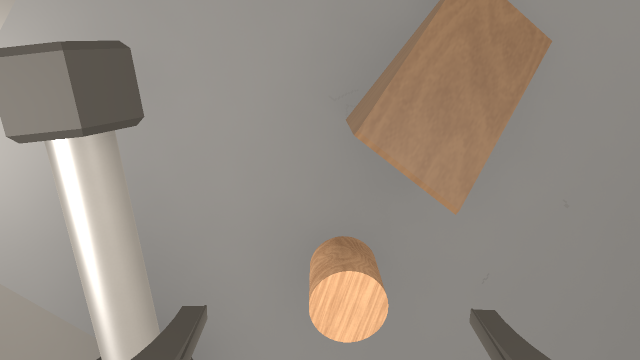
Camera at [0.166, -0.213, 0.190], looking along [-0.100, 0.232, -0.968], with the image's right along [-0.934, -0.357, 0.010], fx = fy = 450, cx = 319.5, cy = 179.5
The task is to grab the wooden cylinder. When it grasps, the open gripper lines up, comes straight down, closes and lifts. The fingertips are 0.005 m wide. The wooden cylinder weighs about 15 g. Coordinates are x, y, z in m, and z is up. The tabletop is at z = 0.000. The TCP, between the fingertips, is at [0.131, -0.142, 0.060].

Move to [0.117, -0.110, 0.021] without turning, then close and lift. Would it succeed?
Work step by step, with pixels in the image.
Open fingertips: [237, 334] and [435, 337]
Their height above the table: 0.021 m
Way in: clear.
Between the pads: nothing. They close 0.004 m to the side of it.
Answer: No

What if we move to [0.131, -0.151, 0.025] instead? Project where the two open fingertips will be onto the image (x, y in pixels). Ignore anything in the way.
[235, 243] and [450, 247]

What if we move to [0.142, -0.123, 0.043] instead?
[171, 320] and [403, 323]

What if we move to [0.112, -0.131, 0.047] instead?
[257, 333] and [491, 336]
